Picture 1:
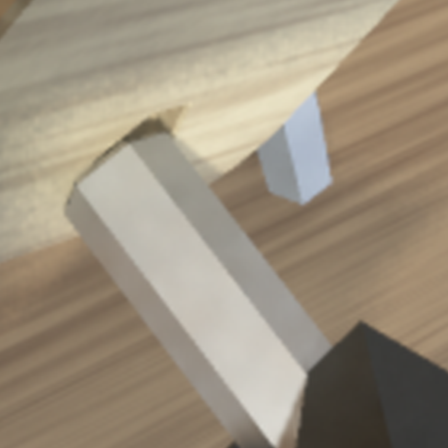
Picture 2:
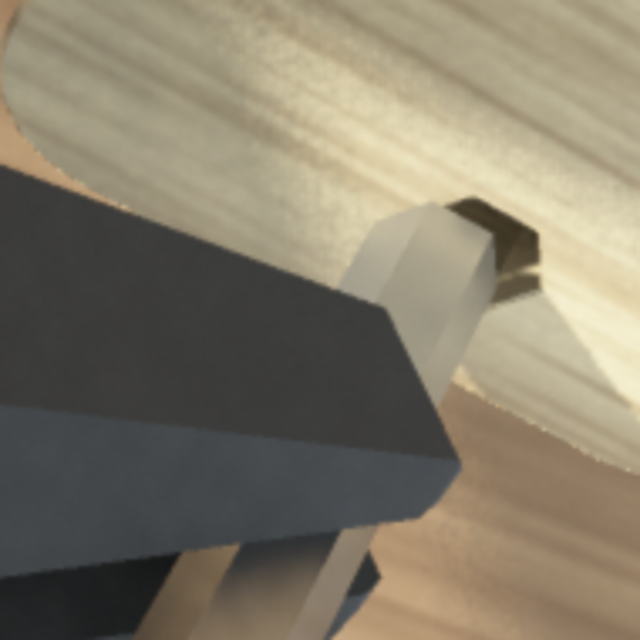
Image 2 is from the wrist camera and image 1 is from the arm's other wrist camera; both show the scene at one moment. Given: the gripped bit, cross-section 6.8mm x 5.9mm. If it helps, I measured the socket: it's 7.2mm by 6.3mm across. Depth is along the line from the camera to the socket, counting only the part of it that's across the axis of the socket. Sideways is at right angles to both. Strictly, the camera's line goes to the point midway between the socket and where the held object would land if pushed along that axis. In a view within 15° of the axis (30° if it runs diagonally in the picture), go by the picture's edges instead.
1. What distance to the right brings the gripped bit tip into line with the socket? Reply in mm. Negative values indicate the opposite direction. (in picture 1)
2

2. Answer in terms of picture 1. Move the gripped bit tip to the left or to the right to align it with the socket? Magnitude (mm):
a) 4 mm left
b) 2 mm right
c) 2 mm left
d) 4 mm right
b

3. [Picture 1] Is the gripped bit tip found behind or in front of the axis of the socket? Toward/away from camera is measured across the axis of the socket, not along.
in front
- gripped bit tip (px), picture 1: [110, 167]
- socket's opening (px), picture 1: [135, 148]
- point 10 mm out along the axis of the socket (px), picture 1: [252, 295]
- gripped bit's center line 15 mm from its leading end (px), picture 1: [284, 395]
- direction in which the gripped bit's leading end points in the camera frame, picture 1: [-0.61, -0.76, 0.24]
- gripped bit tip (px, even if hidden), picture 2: [439, 250]
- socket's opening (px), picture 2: [477, 255]
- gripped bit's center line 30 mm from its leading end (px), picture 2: [240, 621]
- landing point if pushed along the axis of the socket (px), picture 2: [440, 248]
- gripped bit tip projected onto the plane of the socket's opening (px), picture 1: [108, 164]
